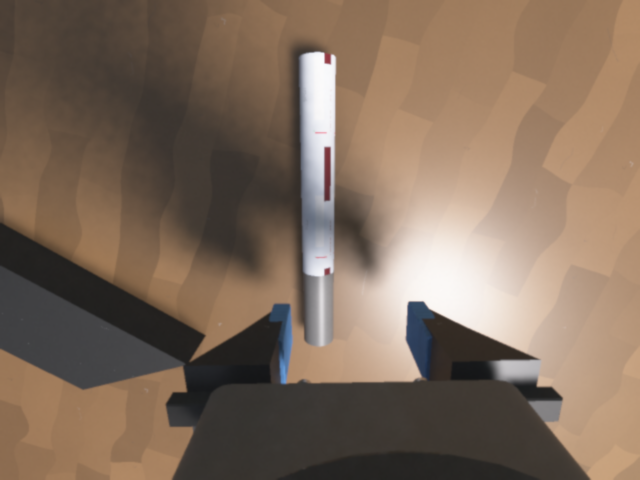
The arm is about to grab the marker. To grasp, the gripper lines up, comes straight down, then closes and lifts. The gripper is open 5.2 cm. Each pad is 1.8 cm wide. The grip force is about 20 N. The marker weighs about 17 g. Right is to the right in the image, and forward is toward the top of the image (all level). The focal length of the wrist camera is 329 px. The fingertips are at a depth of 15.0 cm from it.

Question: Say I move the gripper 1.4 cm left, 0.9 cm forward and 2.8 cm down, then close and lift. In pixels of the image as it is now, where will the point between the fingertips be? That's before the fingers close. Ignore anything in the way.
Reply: (319, 281)

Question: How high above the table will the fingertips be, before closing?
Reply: 0.8 cm

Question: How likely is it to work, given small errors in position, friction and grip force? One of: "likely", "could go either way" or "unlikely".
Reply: likely

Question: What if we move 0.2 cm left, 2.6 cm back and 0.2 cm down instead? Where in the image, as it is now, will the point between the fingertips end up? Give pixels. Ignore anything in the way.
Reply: (344, 367)

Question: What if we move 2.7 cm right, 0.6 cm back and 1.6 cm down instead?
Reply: (398, 316)

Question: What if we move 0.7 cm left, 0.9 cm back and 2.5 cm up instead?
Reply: (335, 375)

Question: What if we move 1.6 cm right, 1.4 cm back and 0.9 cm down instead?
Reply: (379, 337)

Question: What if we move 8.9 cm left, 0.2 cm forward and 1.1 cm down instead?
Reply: (164, 306)

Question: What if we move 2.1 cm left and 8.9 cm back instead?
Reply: (304, 475)

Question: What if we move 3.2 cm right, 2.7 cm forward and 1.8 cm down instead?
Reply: (414, 254)

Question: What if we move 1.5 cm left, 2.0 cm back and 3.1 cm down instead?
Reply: (316, 326)
